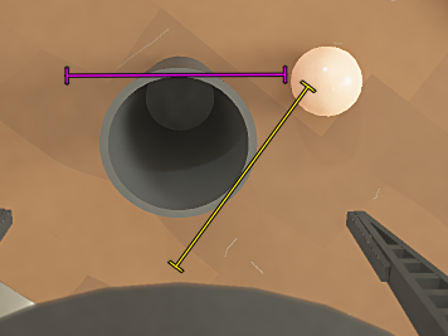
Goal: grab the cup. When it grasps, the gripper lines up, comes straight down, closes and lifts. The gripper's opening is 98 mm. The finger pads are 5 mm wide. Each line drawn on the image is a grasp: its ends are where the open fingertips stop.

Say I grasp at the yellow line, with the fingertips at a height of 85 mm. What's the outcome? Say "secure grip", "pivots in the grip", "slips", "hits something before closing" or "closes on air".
slips
